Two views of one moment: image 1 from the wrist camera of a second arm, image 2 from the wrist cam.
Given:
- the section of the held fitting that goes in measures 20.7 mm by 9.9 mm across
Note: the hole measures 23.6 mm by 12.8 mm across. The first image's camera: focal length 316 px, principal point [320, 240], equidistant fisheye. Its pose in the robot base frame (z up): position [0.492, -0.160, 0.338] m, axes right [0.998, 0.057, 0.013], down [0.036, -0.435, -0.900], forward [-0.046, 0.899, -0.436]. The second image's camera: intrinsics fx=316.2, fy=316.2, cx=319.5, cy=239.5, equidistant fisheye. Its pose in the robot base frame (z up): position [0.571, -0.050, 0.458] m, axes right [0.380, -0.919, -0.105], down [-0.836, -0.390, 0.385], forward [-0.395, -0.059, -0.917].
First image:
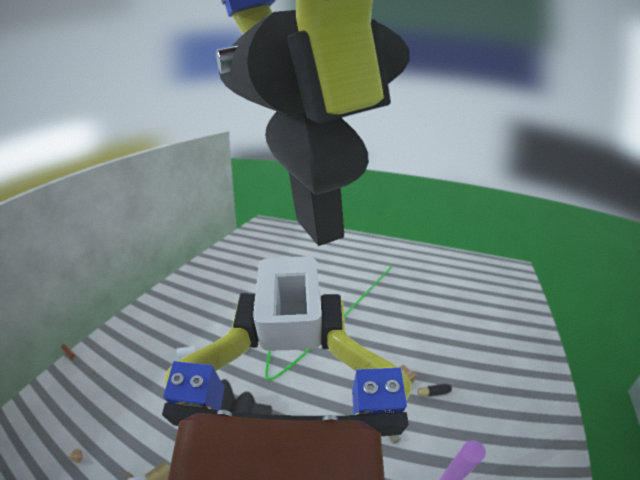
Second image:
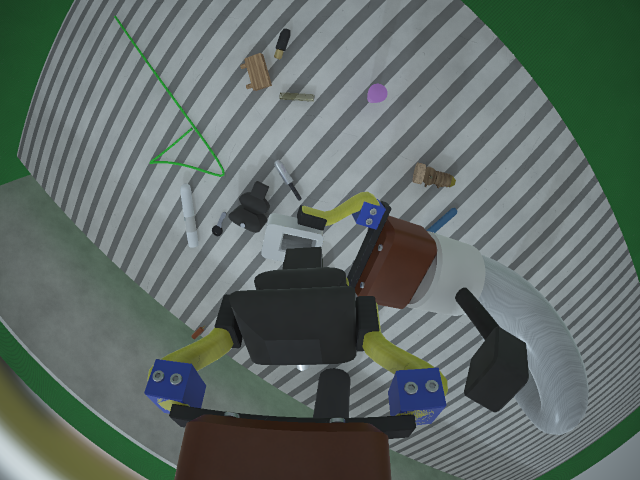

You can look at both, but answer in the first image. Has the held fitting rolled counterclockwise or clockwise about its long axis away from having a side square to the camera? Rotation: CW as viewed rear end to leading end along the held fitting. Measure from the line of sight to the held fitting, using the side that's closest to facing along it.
Counterclockwise

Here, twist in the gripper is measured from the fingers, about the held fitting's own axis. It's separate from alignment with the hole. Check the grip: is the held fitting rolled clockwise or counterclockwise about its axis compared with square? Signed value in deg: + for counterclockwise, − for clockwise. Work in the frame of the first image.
4

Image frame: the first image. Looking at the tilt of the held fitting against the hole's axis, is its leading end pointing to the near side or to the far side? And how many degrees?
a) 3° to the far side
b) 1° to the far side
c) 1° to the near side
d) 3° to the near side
d

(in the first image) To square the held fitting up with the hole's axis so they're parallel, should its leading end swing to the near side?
No

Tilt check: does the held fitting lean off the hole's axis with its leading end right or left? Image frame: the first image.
Right

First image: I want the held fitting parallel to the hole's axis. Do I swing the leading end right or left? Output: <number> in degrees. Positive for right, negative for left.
-6

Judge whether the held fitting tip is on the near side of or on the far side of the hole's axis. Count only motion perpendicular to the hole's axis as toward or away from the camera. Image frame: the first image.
Near side

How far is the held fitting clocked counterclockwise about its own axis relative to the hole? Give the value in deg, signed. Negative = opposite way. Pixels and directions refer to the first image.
20

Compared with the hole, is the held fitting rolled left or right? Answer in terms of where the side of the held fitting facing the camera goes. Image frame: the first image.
Right
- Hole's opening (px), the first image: [291, 292]
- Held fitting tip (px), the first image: [319, 229]
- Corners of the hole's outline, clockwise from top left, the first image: [277, 275], [305, 273], [307, 312], [275, 314]
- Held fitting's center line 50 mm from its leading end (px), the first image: [301, 88]
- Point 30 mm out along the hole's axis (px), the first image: [286, 235]
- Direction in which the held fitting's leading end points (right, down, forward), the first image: [0.11, 0.83, 0.55]
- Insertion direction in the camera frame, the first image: [0.00, 0.81, 0.59]
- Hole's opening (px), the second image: [298, 245]
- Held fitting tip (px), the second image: [304, 254]
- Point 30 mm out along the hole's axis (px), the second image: [298, 268]
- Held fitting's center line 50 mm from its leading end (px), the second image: [298, 314]
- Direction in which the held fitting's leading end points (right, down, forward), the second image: [0.02, -0.53, 0.85]
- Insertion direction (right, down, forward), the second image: [-0.05, -0.45, 0.89]
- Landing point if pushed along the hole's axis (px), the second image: [304, 230]
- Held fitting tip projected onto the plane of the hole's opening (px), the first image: [319, 293]
